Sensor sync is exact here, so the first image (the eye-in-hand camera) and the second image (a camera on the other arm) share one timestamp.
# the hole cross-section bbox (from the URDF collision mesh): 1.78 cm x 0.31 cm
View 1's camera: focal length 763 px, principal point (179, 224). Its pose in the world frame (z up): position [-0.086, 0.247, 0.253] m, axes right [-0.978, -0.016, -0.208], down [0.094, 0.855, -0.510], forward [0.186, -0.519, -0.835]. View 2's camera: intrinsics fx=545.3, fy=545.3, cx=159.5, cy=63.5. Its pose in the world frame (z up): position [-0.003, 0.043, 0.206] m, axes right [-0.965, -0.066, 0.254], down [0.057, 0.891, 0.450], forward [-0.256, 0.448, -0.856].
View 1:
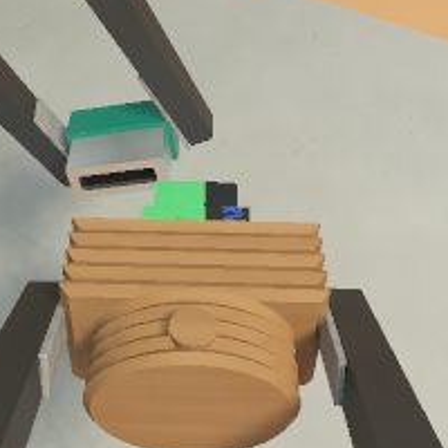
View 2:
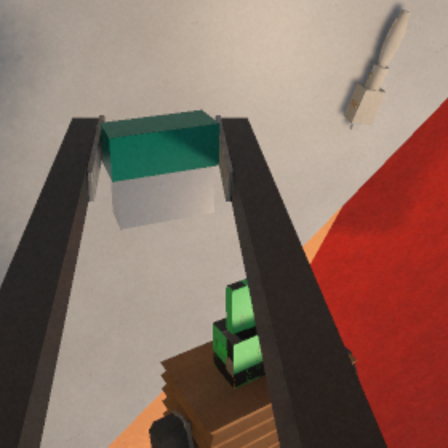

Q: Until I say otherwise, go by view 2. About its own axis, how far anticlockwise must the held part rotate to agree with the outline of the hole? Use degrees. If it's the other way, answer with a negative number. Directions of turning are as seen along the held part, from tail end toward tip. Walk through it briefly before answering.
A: Across its tip, its midline runs from (229, 288) to (282, 268)
Matched to the hole, that would run from (226, 284) to (286, 271)
So it's rolled about 11° clockwise
Final answer: 11
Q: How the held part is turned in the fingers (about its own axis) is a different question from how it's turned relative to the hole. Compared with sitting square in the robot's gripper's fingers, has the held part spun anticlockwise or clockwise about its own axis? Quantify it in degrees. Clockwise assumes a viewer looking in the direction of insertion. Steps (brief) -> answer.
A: Across its tip, its midline runs from (229, 288) to (282, 268)
Square in the fingers, that would run from (229, 288) to (282, 268)
So it's rolled about 0°
Final answer: 0°
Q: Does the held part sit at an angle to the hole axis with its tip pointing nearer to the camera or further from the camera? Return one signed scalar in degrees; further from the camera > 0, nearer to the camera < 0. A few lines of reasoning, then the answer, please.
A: Tip at (257, 278)
50 mm back along its center line: (258, 440)
If it were straight, that would be at (258, 440)
The difference has a component of 0.6 px further from the camera
At about 3.21 px/mm, that's 0.6 / 3.21 = 0.2 mm
Its tail end leans asin(0.2 / 50) = 0° that way
Final answer: 0
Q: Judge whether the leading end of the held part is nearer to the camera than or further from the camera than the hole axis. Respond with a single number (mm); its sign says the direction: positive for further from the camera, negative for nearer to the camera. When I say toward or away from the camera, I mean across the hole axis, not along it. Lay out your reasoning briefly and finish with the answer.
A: View 2: tip at (257, 278), hole at (163, 212)
View 1: tip at (196, 186), hole at (117, 179)
Let g be the gap along the axis, d the offset away from view 2's camera, and s the offset to the right in view 2
s ≈ 23.6 mm
In view 2 it looks 17.5 mm out along the axis: 0.89 g - 0.45 d + 0.04 s = 17.5
In view 1 it looks -1.0 mm out along the axis: 0.64 g + 0.59 d - 0.5 s = -1.0
Solving: g = 18.0 mm, d = -1.2 mm
Final answer: -1.2
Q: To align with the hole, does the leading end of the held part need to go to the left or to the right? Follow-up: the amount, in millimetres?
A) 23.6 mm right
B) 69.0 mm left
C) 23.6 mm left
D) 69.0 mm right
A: C
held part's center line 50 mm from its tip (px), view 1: (192, 374)
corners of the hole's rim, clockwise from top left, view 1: (81, 178), (151, 169), (154, 179), (84, 188)
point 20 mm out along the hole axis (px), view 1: (109, 234)
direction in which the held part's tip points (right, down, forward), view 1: [0.03, -0.68, 0.73]
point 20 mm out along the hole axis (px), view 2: (166, 282)
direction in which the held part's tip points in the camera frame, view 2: [-0.04, -0.98, -0.21]
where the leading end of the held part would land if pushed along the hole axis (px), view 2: (256, 214)
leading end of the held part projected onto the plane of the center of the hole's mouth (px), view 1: (197, 137)
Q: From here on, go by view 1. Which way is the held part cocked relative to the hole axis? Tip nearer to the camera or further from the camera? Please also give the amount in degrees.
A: 0°
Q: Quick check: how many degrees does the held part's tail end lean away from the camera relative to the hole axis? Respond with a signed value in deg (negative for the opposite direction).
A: 0
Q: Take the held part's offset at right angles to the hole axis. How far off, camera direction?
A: 14.8 mm too close to the camera.
